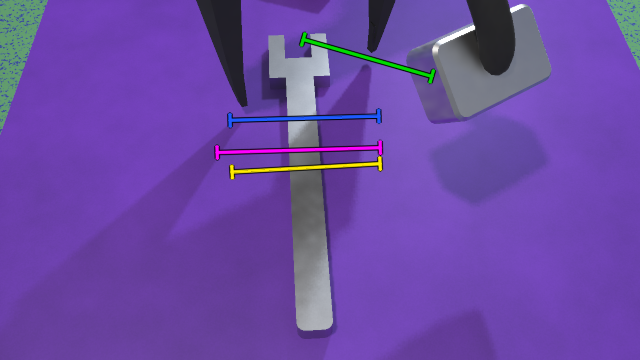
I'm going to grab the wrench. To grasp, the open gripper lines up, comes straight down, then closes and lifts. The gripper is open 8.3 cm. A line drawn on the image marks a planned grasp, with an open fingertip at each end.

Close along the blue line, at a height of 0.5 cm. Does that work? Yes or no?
Yes
